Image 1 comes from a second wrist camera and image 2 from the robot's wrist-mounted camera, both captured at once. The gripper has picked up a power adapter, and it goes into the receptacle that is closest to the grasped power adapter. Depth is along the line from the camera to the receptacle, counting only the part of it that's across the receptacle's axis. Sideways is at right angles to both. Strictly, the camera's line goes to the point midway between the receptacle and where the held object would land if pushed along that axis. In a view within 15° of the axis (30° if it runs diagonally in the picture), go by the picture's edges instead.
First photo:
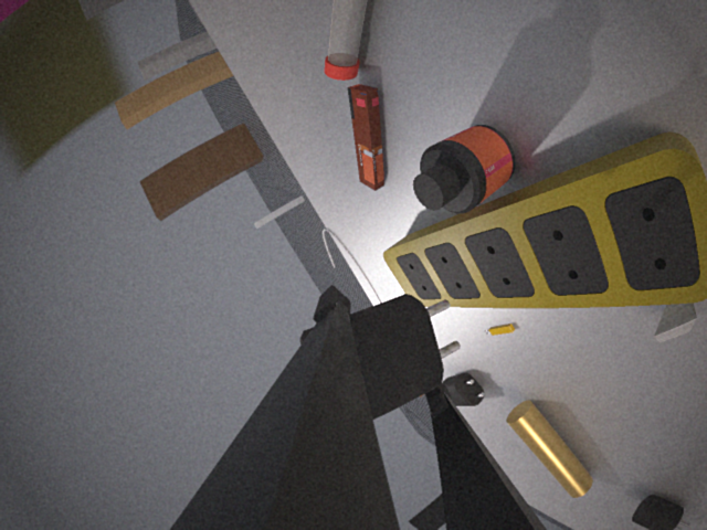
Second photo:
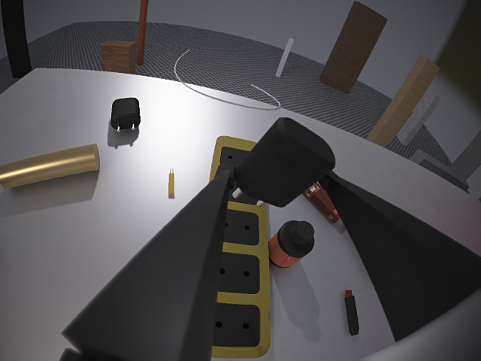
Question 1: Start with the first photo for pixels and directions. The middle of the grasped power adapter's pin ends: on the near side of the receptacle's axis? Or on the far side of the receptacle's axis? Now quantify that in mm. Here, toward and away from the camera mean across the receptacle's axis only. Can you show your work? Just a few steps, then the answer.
The first photo: tip at (452, 324), receptacle at (498, 266)
The second photo: tip at (247, 200), receptacle at (236, 226)
Let g be the gap along the axis, d the offset away from the first photo's camera, and s the offset downward in the first photo
s ≈ 3.7 mm
In the first photo it looks 31.3 mm out along the axis: 0.75 g + 0.66 d - 0.01 s = 31.3
In the second photo it looks -0.9 mm across the axis (right is positive): -0.75 d - 0.66 s = -0.9
Solving: g = 43.6 mm, d = -2.1 mm
So: near side, 2.1 mm
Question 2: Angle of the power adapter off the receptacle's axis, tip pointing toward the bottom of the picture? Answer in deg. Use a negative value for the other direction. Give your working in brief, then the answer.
Tip at (452, 324)
30 mm back along its center line: (394, 353)
If it were straight, that would be at (402, 371)
The difference has a component of 18.8 px toward the top of the picture
At about 2.52 px/mm, that's 18.8 / 2.52 = 7.5 mm
Its back end leans asin(7.5 / 30) = 14° that way, so its tip points toward the bottom of the picture
So: 14
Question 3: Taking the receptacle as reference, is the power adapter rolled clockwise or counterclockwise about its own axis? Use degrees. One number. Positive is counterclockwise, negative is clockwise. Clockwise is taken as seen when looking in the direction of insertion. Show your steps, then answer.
Across its tip, its midline runs from (446, 299) to (458, 348)
Matched to the receptacle, that would run from (446, 299) to (458, 348)
So it's rolled about 0°
So: 0
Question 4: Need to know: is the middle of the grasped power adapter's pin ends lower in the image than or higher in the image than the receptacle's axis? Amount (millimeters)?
lower, 3.7 mm
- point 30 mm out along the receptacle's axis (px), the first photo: (464, 301)
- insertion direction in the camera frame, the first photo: [0.78, -0.54, 0.33]
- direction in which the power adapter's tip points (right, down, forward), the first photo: [0.90, -0.28, 0.34]
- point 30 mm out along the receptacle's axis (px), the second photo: (245, 207)
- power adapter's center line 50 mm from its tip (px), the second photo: (297, 153)
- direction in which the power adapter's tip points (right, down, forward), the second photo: [-0.51, 0.55, 0.66]
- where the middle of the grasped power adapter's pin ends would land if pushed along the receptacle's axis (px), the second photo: (233, 229)
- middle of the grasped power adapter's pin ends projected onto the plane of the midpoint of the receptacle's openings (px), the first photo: (505, 269)
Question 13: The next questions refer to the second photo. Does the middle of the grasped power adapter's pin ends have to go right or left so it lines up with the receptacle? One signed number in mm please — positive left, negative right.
-1.0
